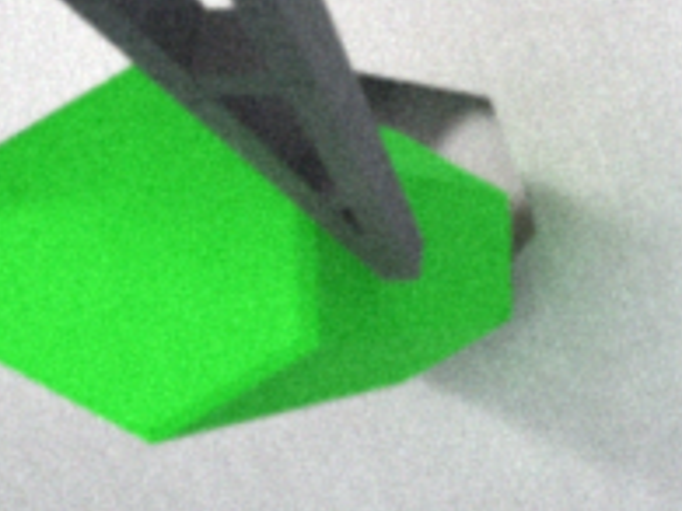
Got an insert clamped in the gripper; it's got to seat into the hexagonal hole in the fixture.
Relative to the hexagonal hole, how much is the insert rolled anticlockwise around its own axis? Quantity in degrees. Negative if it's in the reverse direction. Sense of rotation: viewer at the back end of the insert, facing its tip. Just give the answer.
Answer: -18
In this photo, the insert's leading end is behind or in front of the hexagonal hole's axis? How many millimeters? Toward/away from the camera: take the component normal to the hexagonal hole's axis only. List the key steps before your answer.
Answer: Tip at (404, 258), hexagonal hole at (397, 204)
Gap along the axis ≈ 3.7 mm
Pushed straight in, it lands at (414, 258)
Its miss has a component of 19.9 px toward the viewer
Scale that way ≈ 7.24 px/mm
Offset = 19.9 / 7.24 = 2.7 mm
Answer: 2.7 mm in front
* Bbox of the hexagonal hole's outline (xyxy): [262, 72, 532, 335]
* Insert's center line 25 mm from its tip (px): (326, 256)
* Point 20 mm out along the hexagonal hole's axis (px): (336, 196)
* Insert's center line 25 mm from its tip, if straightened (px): (324, 257)
